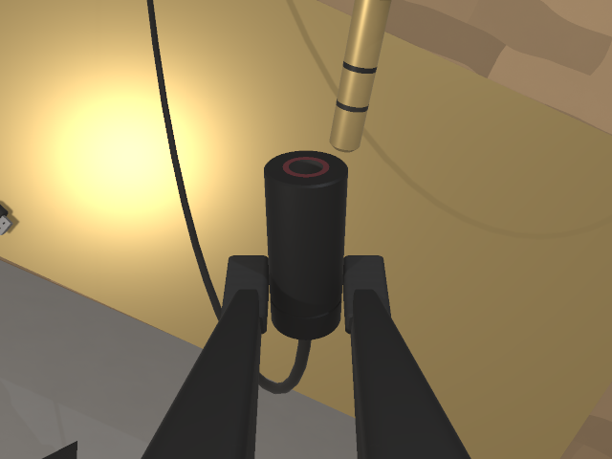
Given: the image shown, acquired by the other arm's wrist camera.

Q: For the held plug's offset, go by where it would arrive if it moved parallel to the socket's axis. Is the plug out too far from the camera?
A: Yes
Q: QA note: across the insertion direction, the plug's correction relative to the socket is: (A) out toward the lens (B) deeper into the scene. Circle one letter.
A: A
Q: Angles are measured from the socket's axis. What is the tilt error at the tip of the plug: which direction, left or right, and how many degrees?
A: Left, 8°
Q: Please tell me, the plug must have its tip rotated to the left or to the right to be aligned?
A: To the right.
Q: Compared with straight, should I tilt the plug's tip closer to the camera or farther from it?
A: Closer to the camera.
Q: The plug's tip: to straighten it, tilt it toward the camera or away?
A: Toward, by 2°.
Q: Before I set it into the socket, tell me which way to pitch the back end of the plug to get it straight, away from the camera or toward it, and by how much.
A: Away from the camera by 2°
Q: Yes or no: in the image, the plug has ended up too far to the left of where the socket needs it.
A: No
